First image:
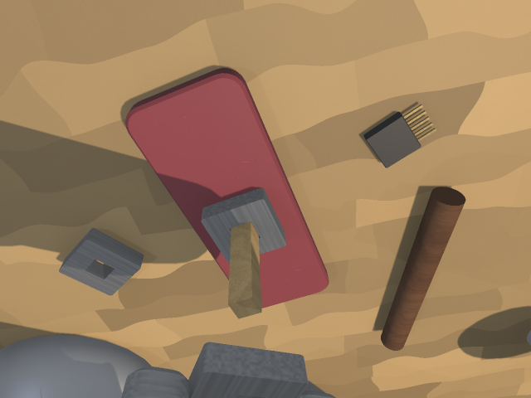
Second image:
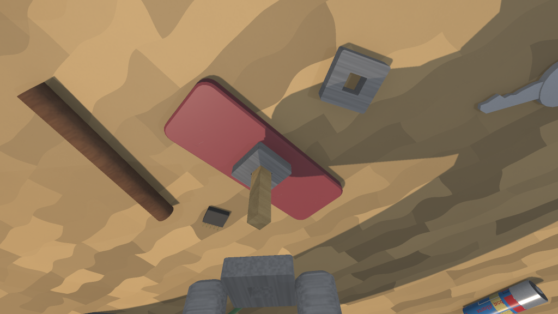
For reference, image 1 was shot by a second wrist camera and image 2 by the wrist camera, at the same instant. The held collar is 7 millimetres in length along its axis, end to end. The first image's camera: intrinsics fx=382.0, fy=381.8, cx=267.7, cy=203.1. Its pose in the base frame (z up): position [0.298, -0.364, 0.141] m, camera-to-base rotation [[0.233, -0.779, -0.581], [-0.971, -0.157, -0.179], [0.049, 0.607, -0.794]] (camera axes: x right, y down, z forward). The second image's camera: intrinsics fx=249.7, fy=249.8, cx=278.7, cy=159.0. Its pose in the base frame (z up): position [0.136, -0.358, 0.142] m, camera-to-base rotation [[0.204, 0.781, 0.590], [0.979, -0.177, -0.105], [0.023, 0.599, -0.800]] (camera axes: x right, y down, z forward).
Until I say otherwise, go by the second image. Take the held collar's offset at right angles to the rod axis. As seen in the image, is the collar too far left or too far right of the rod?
Too far right
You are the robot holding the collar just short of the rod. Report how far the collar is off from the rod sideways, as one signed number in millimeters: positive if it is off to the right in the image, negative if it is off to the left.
+2.0 mm
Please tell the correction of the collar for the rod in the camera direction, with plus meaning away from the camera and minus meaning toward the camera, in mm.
-1.8 mm
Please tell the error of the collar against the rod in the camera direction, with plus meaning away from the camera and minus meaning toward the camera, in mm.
+1.8 mm
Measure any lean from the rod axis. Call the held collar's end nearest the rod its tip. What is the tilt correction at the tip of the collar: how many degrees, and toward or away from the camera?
2° away from the camera
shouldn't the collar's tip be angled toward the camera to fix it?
no
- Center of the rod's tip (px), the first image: [245, 308]
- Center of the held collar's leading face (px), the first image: [240, 375]
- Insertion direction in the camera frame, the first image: [-0.05, -0.61, 0.79]
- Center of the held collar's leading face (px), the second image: [262, 272]
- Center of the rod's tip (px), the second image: [258, 222]
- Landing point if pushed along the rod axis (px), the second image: [263, 225]
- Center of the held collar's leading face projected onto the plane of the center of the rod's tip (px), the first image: [241, 302]
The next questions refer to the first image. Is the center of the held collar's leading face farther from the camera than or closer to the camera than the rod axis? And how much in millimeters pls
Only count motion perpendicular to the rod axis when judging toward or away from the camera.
Closer, 2.6 mm
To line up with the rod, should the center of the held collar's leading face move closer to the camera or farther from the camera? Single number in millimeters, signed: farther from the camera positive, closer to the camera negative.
2.6
